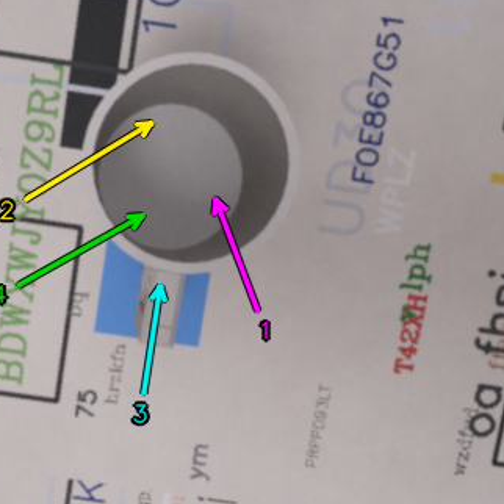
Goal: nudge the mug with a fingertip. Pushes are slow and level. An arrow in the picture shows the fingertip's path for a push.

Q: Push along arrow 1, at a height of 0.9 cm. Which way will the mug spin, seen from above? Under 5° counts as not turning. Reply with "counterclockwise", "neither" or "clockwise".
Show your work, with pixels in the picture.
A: The push goes from [257, 310] to [215, 199].
In the picture, it goes mostly up.
The center of mass is at [174, 189]. Projected to the push's height, it's at [168, 191].
The push's line passes right of the center of mass.
Pushing up, right of the center of mass, turns it counterclockwise.
Answer: counterclockwise
